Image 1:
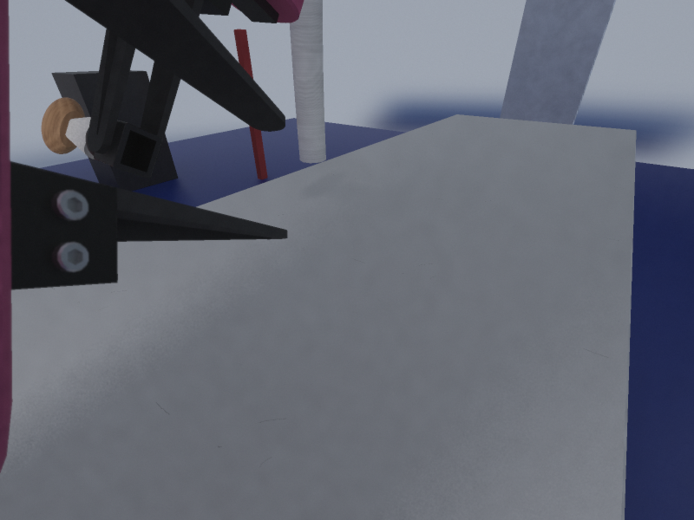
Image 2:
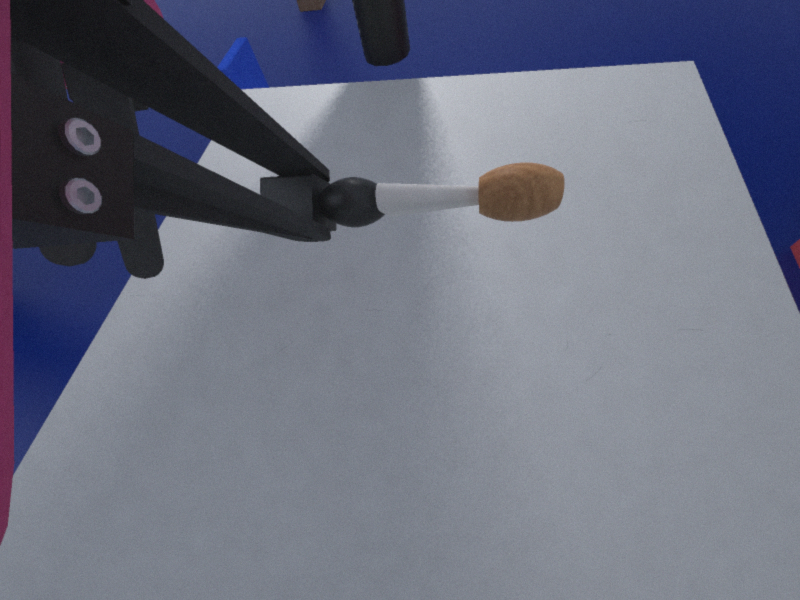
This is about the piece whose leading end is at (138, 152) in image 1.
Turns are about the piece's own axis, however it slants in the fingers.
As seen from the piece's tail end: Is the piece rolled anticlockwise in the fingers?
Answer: Yes
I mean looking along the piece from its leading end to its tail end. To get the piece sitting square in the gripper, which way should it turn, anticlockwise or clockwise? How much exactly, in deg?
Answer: Anticlockwise, 5°
